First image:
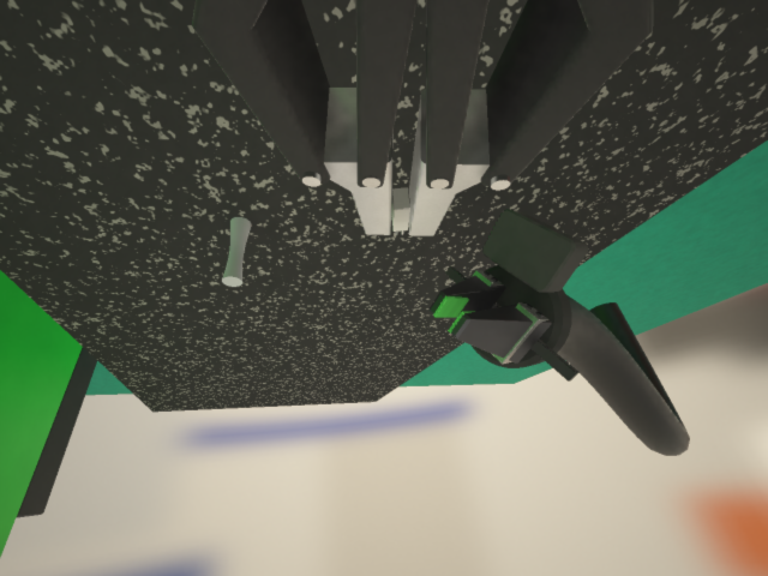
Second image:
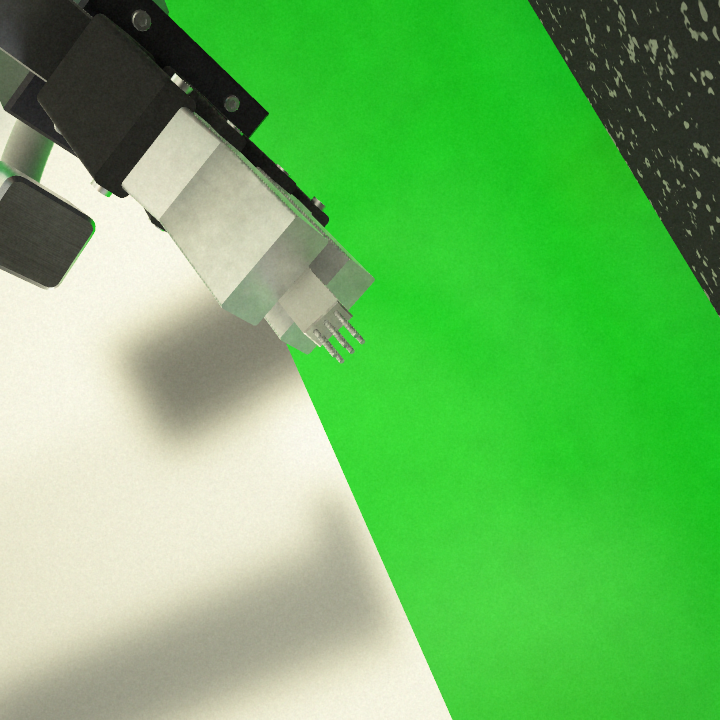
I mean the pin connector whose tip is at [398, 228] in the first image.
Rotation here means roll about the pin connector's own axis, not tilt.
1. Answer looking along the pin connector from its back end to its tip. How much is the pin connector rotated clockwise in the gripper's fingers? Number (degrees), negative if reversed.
-7
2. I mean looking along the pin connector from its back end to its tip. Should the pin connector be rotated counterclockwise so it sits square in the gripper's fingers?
no
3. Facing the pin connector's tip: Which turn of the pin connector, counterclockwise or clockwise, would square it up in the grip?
counterclockwise
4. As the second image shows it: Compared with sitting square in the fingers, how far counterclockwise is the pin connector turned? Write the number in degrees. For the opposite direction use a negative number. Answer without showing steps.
-7
